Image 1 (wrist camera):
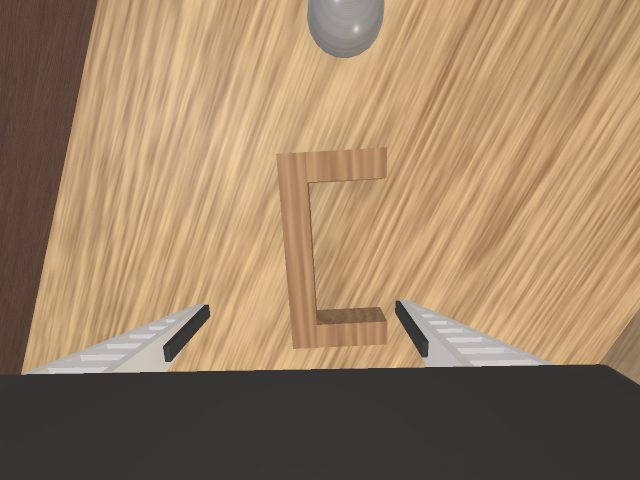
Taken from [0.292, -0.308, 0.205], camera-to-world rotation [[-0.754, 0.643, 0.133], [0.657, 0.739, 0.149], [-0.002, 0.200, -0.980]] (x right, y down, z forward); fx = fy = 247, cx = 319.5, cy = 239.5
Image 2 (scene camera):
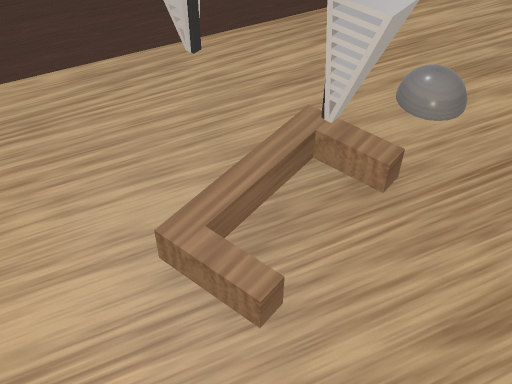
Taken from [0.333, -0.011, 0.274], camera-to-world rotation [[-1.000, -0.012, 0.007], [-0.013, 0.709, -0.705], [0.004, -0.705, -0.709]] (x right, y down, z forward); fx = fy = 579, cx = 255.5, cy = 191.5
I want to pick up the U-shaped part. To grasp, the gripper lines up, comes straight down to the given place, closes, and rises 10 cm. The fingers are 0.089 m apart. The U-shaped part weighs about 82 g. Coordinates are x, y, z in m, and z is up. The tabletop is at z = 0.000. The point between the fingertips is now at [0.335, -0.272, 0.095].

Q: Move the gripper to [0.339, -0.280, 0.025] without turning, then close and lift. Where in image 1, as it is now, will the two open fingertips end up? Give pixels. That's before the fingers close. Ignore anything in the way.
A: [239, 260] and [357, 258]

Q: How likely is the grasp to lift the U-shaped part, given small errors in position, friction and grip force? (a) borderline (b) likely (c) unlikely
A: a

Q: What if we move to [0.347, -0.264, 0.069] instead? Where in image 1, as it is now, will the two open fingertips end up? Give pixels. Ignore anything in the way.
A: [225, 309] and [374, 306]

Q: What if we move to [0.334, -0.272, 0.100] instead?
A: [207, 311] and [399, 308]
